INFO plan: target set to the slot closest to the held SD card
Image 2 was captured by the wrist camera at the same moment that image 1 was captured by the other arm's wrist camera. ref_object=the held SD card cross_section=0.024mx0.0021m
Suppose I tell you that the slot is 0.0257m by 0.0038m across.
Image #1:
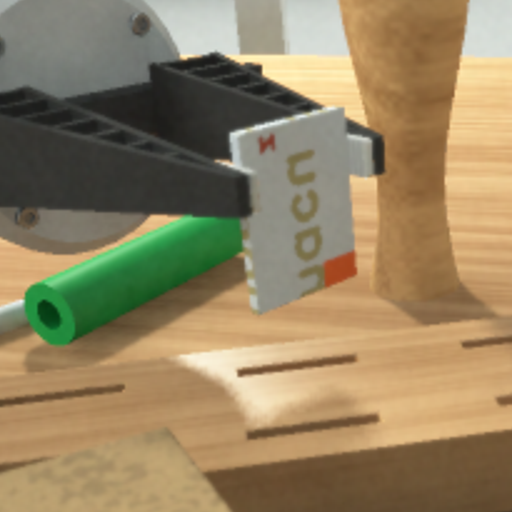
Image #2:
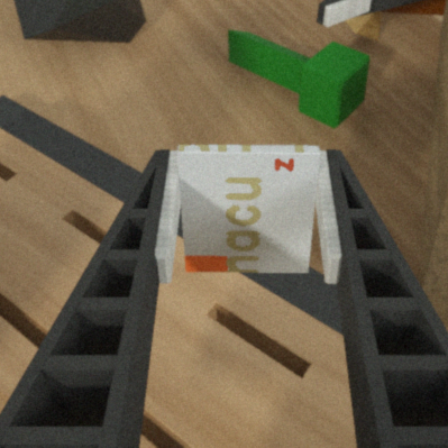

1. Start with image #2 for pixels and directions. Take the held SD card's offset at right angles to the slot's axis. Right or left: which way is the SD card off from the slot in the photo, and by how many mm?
Left, 2 mm

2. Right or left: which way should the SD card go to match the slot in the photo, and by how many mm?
Right, 2 mm

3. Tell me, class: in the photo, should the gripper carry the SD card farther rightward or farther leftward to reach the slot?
It should carry it farther rightward.

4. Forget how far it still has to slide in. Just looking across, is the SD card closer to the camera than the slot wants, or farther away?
closer

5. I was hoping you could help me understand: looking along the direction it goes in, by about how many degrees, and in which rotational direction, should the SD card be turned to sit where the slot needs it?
35° clockwise

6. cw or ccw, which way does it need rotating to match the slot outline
cw
